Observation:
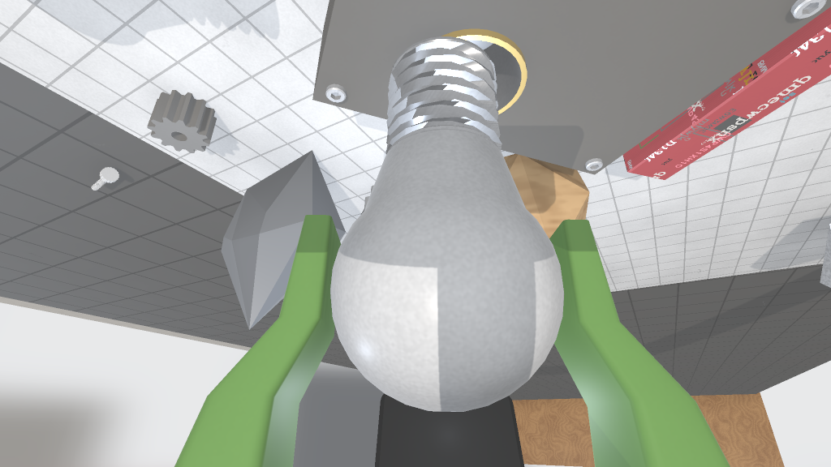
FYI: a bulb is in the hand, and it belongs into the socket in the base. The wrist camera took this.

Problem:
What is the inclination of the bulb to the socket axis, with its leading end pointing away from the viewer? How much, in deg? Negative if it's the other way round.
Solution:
-1
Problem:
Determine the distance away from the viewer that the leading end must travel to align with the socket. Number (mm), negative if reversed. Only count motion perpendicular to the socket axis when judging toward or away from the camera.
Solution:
+5.4
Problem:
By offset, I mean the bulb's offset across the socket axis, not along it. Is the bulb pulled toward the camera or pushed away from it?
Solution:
pulled
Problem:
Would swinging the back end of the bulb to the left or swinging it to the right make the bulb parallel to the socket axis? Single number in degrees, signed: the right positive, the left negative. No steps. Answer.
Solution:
+1
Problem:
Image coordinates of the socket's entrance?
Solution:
x=467, y=84
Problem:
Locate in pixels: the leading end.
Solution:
x=442, y=77
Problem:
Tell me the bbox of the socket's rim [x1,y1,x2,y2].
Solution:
[415, 40, 521, 120]
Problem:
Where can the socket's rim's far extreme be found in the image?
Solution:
x=468, y=120
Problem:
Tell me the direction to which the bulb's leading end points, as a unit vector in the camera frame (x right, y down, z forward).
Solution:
[0.02, -0.91, 0.41]
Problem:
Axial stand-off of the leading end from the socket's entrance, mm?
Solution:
2.3 mm
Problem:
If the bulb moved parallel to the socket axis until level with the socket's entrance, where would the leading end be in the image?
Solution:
x=441, y=70
